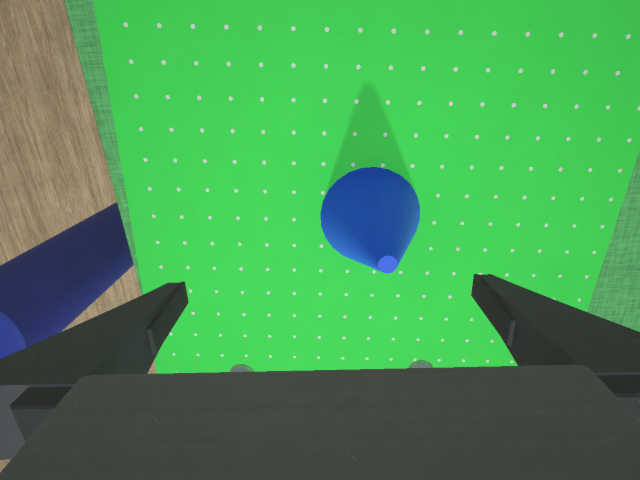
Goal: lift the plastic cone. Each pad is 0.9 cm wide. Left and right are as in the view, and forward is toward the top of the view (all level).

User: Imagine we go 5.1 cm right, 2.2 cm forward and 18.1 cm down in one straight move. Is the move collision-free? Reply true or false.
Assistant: false
